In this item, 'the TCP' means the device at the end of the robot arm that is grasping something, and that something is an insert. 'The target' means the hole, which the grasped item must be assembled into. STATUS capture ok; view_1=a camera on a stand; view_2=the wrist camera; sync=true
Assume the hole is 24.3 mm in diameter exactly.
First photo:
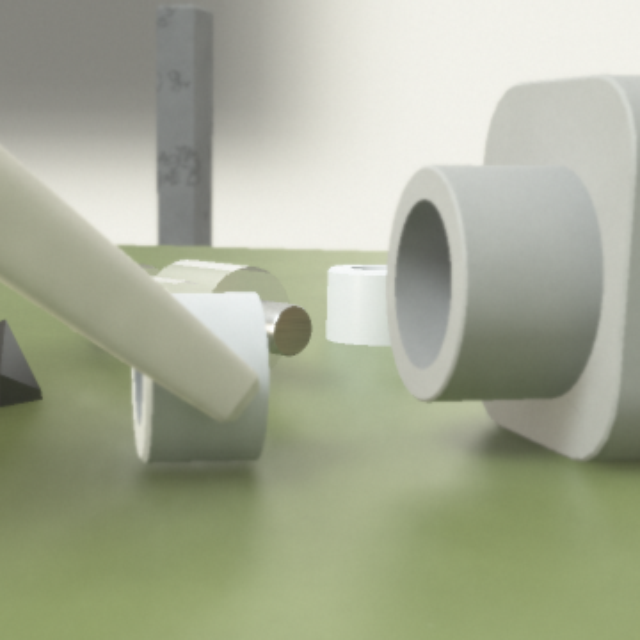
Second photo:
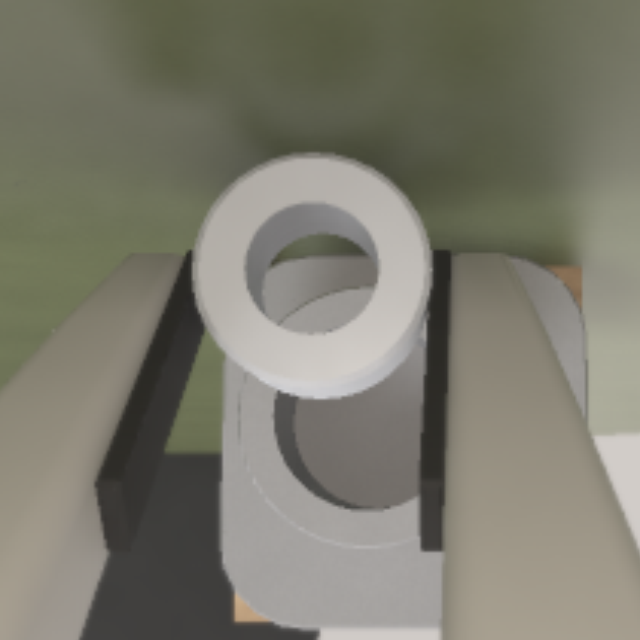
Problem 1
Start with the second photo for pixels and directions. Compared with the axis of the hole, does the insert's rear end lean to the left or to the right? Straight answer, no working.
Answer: right

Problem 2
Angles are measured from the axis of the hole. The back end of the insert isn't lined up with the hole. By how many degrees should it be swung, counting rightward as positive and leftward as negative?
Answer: -3.8°

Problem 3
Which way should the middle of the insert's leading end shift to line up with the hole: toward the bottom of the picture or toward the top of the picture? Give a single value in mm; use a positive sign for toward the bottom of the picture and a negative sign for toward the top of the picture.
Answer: 12

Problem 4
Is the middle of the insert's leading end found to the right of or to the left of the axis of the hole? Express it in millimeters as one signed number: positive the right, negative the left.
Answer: -3

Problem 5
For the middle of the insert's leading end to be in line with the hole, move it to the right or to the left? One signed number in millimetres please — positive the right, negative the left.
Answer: 3
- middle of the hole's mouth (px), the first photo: (421, 285)
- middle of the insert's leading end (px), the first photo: (254, 376)
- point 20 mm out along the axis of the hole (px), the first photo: (287, 287)
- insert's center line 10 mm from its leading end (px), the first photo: (184, 377)
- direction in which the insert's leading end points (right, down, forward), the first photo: [0.99, -0.03, 0.12]
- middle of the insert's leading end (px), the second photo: (322, 292)
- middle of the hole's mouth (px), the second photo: (367, 415)
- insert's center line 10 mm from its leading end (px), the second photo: (316, 278)
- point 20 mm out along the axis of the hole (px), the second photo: (351, 406)
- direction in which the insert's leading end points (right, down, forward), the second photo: [-0.05, 0.14, 0.99]
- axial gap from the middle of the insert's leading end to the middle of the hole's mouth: 25 mm
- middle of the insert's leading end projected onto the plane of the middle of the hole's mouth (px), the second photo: (347, 320)
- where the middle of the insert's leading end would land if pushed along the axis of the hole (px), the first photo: (424, 372)

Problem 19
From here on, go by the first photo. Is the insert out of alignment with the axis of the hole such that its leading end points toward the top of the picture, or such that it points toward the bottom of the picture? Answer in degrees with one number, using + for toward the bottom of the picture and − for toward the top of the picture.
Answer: 0.4

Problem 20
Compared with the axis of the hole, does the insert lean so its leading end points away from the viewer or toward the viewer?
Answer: toward
